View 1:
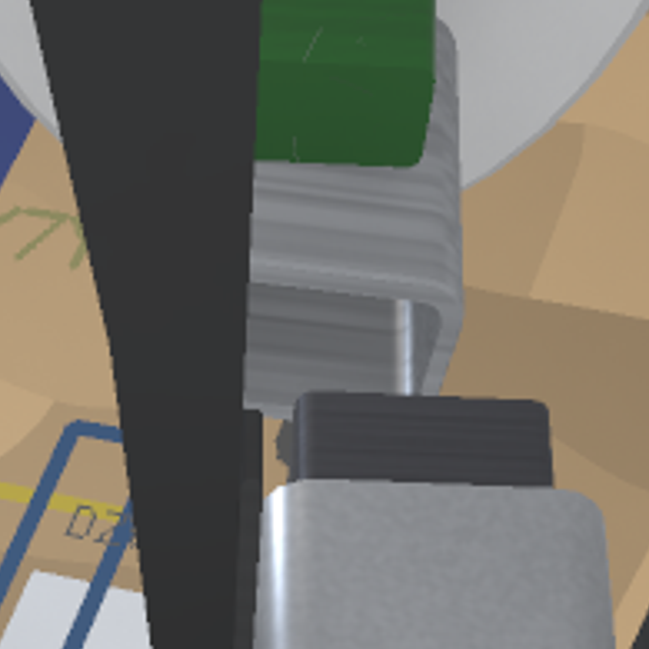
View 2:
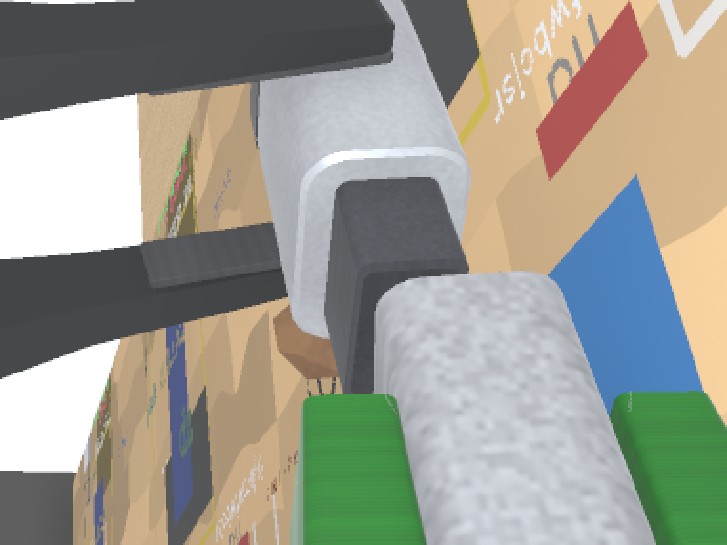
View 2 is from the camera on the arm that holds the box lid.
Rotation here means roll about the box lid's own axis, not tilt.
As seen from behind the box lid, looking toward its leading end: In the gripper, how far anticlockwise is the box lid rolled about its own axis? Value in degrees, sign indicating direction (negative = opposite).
5
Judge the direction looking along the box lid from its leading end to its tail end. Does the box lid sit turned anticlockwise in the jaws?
No
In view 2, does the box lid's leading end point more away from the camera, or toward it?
Away
